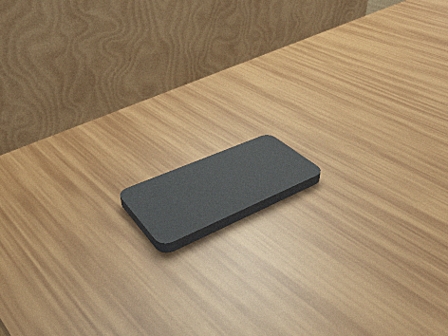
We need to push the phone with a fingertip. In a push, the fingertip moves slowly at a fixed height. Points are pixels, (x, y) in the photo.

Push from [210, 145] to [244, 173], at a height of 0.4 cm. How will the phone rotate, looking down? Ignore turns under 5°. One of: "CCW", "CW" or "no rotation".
CW

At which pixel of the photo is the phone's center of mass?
[223, 185]

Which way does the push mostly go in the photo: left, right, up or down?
right
